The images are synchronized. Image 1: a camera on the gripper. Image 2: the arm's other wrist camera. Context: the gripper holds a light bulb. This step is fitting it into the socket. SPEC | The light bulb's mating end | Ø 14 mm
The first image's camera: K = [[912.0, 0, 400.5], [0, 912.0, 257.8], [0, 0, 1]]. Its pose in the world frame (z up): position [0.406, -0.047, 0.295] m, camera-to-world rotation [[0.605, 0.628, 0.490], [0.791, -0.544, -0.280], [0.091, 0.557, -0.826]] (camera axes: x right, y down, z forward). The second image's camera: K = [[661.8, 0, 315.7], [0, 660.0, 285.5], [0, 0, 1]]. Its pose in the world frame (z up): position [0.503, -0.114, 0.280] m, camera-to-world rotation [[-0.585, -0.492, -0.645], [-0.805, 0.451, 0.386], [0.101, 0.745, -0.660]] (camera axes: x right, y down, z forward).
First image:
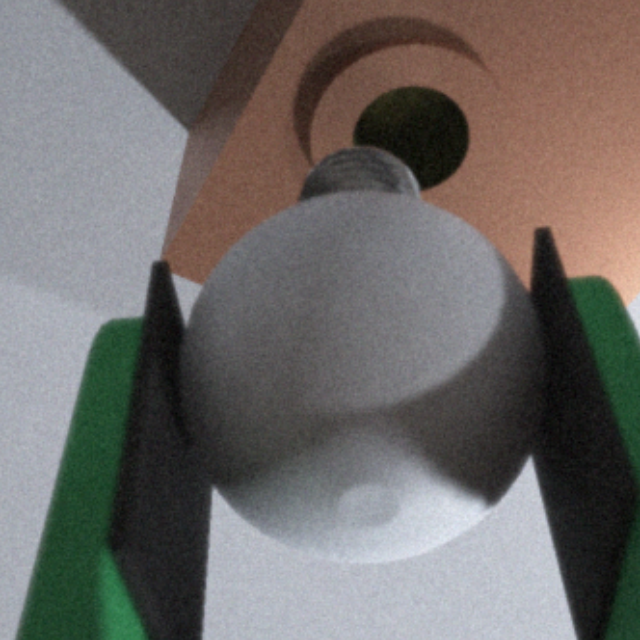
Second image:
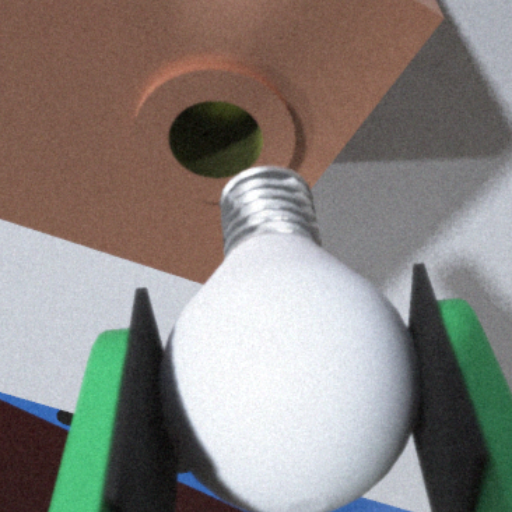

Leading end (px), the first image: (359, 198)
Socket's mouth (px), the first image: (411, 141)
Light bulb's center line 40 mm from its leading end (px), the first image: (366, 437)
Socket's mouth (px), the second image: (216, 141)
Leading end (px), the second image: (266, 198)
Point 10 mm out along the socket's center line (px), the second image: (216, 180)
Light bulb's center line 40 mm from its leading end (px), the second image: (299, 444)
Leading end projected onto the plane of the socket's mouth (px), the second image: (261, 140)
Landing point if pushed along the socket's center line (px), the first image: (353, 142)

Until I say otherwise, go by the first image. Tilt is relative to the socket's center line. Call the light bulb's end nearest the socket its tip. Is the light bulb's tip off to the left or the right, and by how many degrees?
The right, 2°

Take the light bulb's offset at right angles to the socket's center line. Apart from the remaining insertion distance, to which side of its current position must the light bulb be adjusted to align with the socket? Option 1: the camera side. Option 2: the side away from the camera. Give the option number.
2

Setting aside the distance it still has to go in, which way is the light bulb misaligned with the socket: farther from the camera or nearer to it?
Nearer

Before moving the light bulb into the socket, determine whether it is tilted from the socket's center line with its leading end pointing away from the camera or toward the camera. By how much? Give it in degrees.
Away, 3°

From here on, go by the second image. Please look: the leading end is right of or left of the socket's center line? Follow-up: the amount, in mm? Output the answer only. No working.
Right, 7 mm

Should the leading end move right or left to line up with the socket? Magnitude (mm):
Left, 7 mm
